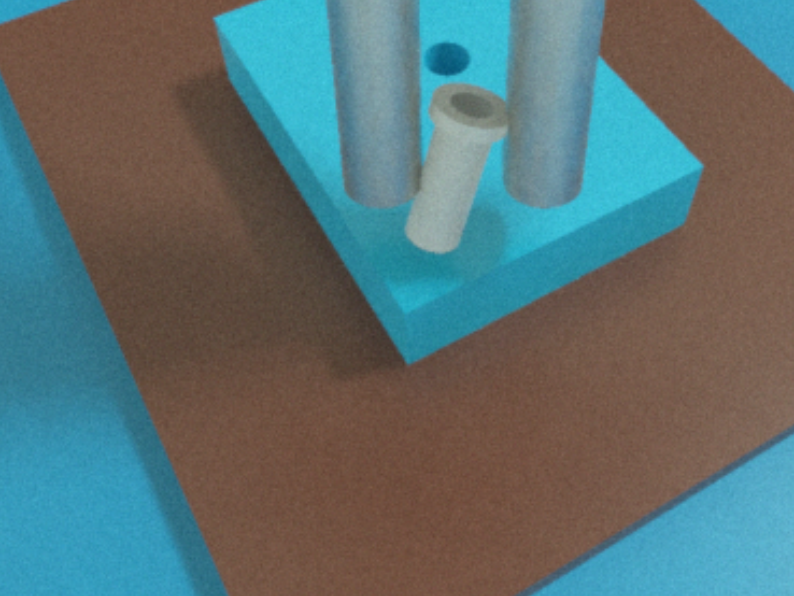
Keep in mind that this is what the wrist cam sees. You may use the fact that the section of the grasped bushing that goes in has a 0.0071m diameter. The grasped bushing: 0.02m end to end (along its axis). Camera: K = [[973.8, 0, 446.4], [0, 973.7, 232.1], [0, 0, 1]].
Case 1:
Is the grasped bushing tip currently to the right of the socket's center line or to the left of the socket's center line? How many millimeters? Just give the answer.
Left, 2 mm
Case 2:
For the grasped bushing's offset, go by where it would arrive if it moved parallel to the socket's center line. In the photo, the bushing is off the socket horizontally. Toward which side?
The left side
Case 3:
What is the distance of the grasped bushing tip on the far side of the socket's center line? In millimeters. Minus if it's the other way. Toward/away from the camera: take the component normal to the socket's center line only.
-37
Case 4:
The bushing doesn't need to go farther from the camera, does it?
Yes, it does.
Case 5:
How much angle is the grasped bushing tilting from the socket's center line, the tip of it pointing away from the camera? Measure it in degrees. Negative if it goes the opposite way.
-16
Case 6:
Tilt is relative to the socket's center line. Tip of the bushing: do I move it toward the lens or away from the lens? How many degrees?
Away from the lens, 16°
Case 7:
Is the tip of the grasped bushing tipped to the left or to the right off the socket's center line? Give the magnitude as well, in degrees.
Left, 14 degrees
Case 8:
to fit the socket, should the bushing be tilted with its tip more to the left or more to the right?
right
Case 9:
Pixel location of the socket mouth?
(446, 58)
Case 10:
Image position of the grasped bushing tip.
(432, 234)
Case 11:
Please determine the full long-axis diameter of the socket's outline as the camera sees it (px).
47 px
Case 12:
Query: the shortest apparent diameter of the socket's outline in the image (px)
33 px
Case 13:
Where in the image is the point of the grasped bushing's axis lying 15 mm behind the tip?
(462, 138)
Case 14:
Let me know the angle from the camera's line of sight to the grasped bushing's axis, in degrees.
53 degrees
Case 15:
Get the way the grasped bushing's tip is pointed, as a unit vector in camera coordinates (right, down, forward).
[-0.24, 0.76, 0.60]
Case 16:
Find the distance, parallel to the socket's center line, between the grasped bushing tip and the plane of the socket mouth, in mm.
5 mm
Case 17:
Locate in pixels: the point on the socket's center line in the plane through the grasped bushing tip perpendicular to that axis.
(446, 35)
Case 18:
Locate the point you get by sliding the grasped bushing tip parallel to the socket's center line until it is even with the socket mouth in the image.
(433, 255)
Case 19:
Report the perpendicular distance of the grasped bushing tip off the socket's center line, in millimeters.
37 mm
